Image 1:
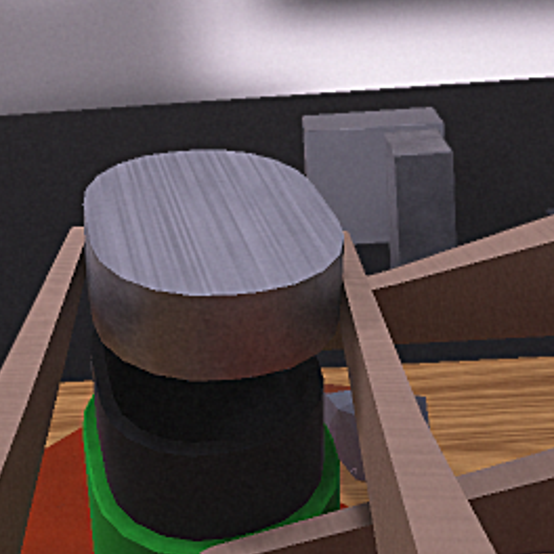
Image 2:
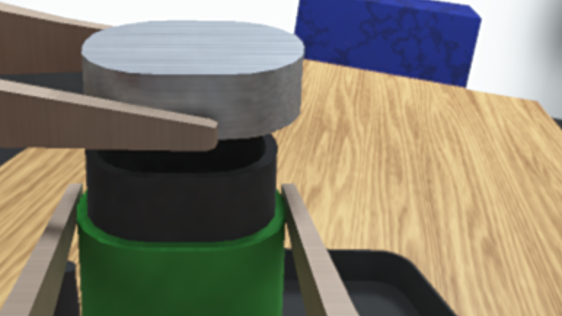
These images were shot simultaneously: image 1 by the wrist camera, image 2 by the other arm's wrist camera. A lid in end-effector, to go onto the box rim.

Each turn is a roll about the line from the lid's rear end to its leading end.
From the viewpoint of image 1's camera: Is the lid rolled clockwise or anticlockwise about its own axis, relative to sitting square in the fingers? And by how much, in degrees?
anticlockwise, 13°
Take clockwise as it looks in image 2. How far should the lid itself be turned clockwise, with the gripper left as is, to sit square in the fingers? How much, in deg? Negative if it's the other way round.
13
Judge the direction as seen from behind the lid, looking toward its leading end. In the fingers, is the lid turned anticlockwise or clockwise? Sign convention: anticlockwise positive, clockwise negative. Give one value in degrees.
13
